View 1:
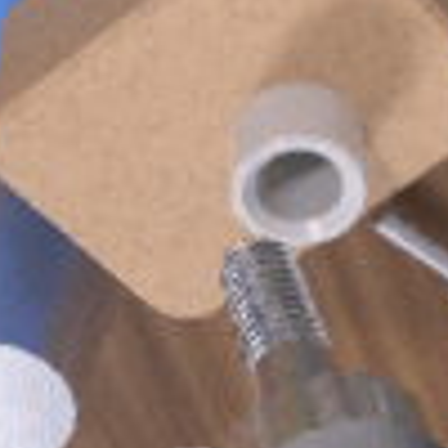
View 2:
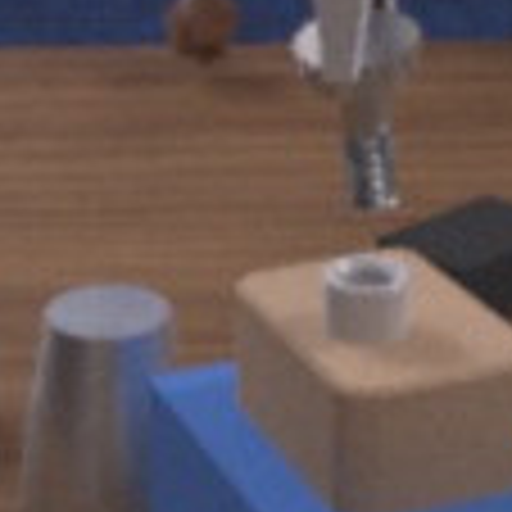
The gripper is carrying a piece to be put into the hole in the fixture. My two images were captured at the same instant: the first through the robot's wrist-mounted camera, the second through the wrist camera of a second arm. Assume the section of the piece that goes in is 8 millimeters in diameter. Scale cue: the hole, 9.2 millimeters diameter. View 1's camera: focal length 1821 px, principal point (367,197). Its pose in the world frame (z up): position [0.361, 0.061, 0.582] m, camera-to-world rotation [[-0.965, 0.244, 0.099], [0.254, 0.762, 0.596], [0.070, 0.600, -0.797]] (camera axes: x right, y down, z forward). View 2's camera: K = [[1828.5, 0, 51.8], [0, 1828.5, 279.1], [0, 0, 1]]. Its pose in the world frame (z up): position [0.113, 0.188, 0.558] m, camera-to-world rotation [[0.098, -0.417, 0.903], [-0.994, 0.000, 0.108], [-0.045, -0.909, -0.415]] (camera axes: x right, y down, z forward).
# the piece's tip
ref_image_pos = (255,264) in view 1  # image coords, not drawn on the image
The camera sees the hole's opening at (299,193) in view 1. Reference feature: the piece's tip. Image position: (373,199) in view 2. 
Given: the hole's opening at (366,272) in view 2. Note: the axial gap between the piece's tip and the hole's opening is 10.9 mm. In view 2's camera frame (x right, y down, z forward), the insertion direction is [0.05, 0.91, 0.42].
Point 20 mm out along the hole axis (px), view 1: (308,322)
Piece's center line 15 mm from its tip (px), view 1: (294,373)
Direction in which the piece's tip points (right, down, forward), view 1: [-0.28, -0.63, 0.72]
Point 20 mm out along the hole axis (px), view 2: (369,157)
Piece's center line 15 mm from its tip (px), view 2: (364,120)
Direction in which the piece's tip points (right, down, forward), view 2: [0.19, 0.81, 0.56]
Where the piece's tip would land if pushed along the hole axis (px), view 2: (371,261)
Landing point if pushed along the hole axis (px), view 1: (253,197)
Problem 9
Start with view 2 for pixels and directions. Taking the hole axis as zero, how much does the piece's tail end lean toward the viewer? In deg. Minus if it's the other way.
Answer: 11
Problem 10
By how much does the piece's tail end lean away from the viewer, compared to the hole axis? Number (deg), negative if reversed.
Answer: -11
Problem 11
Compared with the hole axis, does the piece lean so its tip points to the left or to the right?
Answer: Right
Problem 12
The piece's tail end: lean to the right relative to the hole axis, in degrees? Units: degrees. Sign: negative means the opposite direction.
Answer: -6
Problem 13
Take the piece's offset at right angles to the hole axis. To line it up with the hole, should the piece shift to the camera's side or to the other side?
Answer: the camera's side
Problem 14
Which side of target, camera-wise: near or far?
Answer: Far.
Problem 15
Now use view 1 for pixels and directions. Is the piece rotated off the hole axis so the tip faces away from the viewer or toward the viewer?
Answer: Toward
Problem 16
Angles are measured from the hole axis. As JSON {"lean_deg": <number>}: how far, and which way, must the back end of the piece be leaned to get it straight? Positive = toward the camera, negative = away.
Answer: {"lean_deg": 4}
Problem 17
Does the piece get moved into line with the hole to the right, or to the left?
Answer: right
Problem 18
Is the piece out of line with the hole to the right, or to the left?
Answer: left
